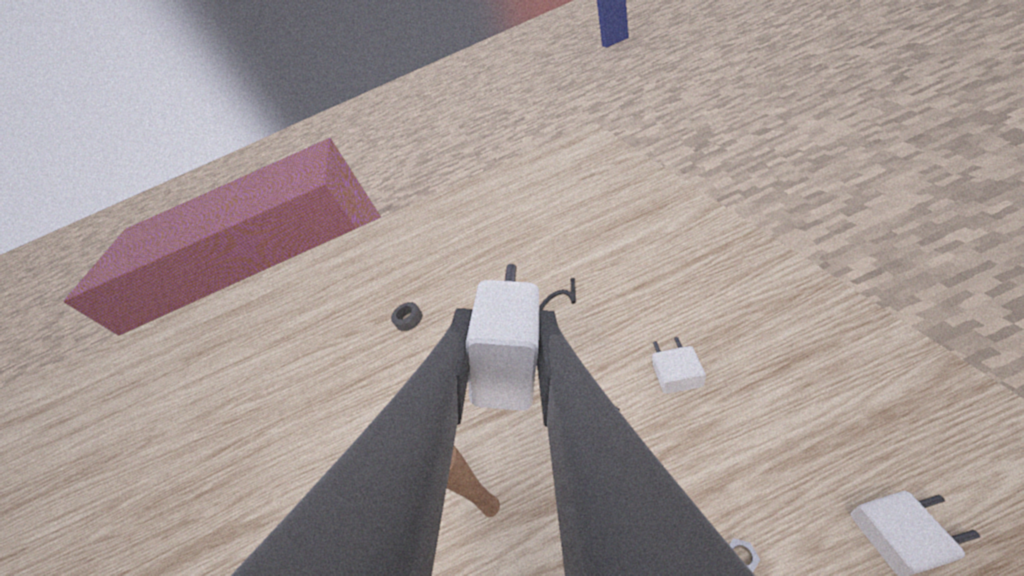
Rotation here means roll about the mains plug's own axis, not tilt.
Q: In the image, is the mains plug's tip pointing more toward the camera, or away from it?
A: away
